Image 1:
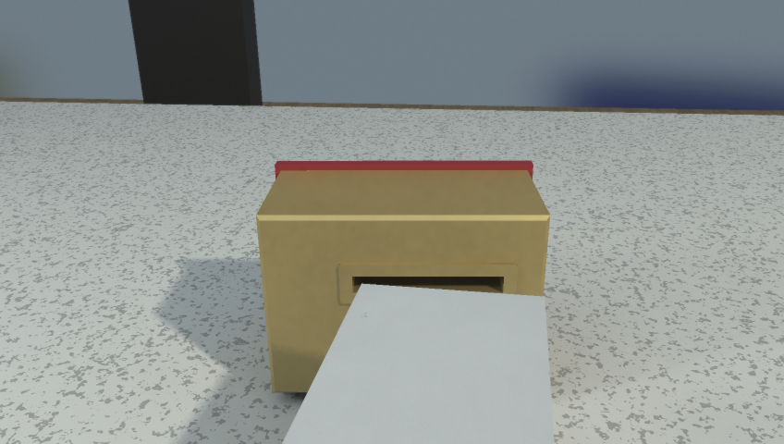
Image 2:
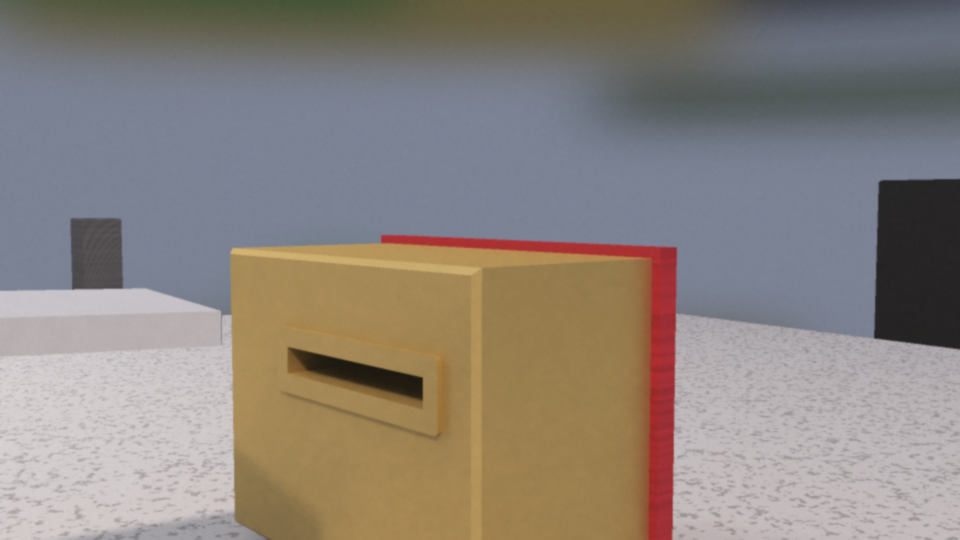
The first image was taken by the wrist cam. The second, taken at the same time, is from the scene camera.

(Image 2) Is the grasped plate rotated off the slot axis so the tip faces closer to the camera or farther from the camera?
Closer
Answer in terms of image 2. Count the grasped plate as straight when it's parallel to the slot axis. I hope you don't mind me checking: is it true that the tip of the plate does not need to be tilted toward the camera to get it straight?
Yes
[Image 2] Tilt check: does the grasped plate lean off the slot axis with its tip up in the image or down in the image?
Down
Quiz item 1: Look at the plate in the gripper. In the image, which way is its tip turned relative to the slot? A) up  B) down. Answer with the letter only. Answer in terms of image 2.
B
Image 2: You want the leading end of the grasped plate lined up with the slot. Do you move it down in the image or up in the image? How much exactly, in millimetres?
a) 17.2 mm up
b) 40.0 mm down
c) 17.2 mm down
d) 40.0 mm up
c
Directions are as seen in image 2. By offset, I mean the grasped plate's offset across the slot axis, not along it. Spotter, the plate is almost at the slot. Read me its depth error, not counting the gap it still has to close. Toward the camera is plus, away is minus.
+8.9 mm
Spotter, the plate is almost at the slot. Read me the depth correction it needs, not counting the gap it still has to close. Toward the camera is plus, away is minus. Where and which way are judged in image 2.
-8.9 mm
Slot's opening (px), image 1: [427, 284]
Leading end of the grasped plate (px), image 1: [451, 298]
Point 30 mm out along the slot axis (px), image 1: [429, 325]
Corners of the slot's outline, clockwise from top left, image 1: [352, 276], [504, 276], [503, 292], [352, 292]
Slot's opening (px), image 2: [348, 375]
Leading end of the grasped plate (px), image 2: [179, 313]
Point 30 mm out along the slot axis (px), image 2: [231, 391]
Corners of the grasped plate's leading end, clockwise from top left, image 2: [146, 288], [222, 311], [222, 345], [146, 315]
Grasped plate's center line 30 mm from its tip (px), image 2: [15, 318]
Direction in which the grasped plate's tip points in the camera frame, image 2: [0.85, -0.01, 0.53]
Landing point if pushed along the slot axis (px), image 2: [362, 299]
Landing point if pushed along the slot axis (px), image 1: [444, 240]
